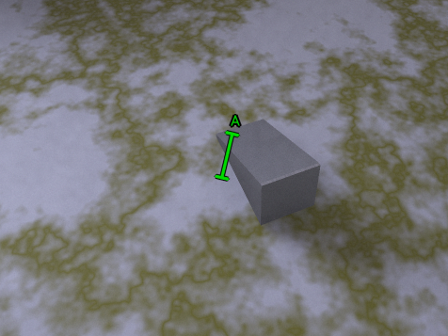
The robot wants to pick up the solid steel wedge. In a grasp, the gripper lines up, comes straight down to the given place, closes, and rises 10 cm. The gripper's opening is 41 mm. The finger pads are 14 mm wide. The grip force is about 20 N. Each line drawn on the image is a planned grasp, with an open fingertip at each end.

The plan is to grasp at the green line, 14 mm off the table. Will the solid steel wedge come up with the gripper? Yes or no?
No
